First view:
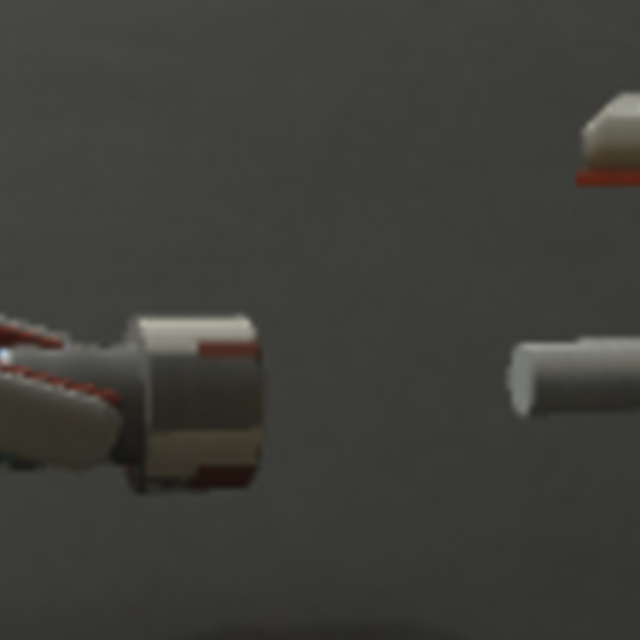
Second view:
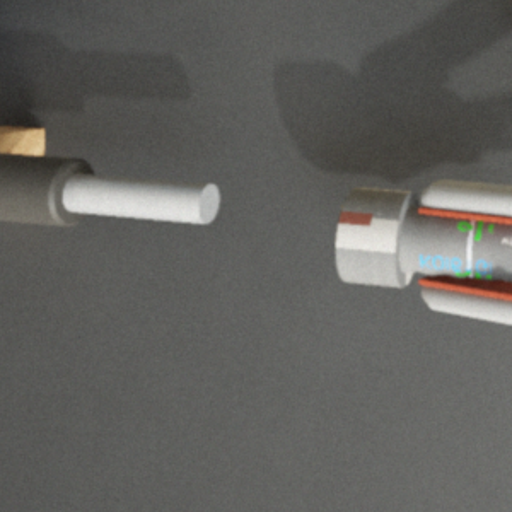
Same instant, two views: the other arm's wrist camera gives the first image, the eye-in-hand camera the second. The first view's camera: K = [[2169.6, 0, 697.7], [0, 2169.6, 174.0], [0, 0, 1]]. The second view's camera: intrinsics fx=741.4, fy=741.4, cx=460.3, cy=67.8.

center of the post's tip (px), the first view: [521, 379]
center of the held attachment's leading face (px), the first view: [246, 401]
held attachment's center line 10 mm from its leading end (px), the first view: [134, 405]
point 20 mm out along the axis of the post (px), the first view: [311, 385]
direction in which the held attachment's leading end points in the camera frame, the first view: [0.91, 0.01, 0.41]
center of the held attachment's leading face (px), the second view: [351, 233]
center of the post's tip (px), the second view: [209, 203]
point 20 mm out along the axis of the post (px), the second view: [318, 213]
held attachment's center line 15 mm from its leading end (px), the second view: [437, 241]
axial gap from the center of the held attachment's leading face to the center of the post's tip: 24.9 mm
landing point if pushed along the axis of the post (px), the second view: [216, 221]
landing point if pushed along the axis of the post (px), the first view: [506, 393]
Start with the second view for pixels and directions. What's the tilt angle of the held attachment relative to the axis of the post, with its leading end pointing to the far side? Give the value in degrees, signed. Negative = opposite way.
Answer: 0.0
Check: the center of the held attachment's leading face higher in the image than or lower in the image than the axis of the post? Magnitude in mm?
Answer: 2.9 mm lower
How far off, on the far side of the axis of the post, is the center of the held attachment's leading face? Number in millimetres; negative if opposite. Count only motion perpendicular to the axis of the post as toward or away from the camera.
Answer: 3.5
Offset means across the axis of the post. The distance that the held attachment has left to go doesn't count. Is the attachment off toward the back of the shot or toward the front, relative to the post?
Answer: Toward the back
